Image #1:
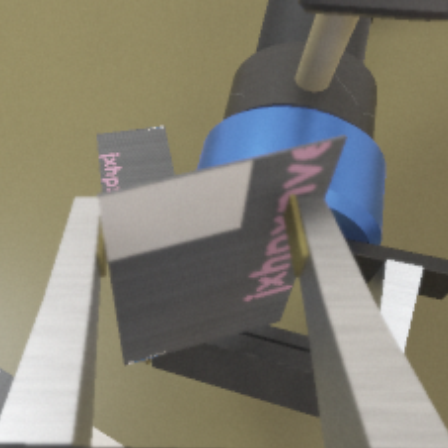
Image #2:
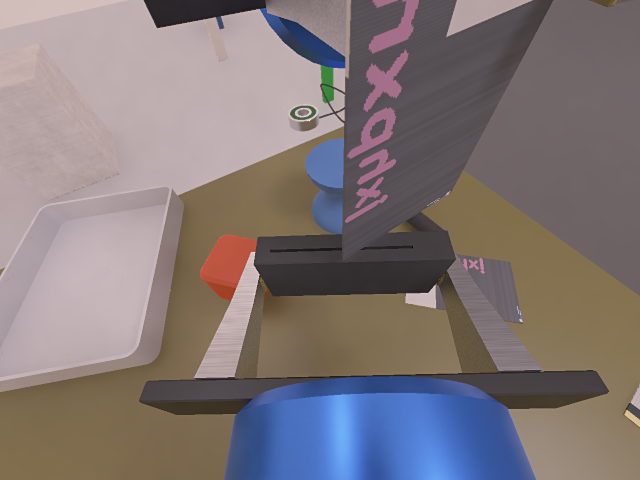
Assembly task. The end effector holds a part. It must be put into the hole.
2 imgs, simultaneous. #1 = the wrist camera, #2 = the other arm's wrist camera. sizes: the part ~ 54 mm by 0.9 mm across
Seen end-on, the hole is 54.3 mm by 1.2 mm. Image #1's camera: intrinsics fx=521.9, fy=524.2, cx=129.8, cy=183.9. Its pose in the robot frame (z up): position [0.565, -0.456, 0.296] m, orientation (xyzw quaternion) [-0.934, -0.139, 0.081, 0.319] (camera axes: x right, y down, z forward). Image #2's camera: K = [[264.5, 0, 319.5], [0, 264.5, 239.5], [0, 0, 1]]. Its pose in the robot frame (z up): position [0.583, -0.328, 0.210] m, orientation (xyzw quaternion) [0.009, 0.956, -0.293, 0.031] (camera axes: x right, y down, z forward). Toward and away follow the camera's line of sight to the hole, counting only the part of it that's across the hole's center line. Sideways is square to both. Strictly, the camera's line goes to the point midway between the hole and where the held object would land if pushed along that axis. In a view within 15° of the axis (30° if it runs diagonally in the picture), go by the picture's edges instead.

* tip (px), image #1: (203, 342)
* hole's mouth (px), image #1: (276, 341)
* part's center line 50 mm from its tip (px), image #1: (213, 259)
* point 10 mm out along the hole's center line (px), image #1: (281, 328)
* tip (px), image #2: (399, 223)
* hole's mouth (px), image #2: (340, 249)
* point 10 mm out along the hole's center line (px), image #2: (340, 234)
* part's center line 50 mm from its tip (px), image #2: (443, 94)
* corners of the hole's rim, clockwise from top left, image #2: (272, 249), (409, 245), (410, 248), (272, 252)
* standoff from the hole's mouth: 3.1 mm
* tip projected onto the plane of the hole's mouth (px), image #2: (398, 228)
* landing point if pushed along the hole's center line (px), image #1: (202, 346)
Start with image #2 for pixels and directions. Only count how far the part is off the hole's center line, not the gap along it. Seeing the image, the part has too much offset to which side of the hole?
The right
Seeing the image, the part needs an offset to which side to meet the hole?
The left
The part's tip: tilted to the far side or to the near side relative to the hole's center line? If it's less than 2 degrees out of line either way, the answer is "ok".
ok
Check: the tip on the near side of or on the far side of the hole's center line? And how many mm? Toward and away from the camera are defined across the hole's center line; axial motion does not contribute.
far side, 14.1 mm
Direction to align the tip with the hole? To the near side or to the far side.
near side
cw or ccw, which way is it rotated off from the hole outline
ccw
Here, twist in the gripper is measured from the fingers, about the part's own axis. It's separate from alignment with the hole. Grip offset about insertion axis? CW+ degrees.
-17°
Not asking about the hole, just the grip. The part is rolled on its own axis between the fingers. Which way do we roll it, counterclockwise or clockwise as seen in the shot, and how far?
Clockwise, 17°
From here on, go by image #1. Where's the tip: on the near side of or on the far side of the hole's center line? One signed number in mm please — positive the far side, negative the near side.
-9.5
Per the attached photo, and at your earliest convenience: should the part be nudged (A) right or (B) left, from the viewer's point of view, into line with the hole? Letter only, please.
A
